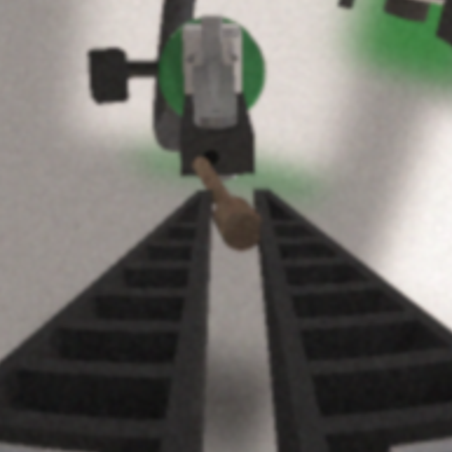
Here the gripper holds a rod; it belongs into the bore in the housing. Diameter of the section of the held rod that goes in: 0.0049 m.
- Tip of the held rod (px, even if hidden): [200, 164]
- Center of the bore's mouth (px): [211, 157]
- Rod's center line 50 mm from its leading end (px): [225, 204]
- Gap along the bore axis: 2.64 cm
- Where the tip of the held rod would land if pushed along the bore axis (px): [200, 138]
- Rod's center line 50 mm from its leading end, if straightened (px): [198, 238]
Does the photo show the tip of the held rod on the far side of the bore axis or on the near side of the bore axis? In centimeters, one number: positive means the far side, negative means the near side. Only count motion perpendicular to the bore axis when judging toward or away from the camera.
-0.78
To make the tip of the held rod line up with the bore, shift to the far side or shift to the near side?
Far side
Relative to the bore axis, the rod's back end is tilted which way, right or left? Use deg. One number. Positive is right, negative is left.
8
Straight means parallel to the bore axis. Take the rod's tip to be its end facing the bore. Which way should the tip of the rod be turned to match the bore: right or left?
Right
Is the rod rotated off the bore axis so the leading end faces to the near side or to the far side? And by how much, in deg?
Far side, 10°
